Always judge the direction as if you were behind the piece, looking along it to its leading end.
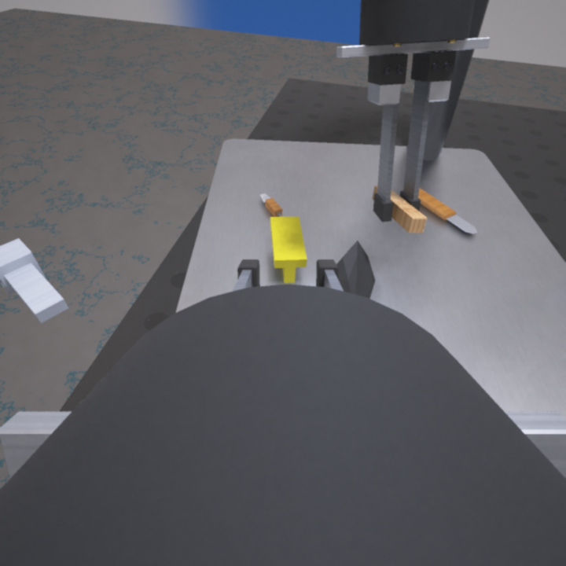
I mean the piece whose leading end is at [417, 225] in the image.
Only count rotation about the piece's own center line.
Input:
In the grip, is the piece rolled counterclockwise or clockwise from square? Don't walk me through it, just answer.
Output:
Counterclockwise
